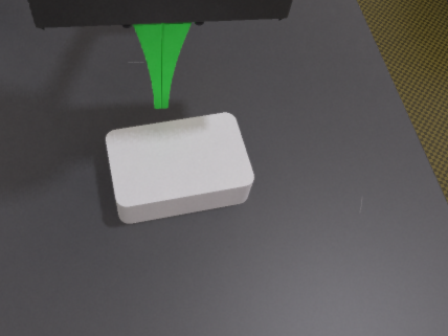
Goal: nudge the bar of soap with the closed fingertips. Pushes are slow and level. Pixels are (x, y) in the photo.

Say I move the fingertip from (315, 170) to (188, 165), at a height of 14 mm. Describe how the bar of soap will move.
It slides along with almost no turn.
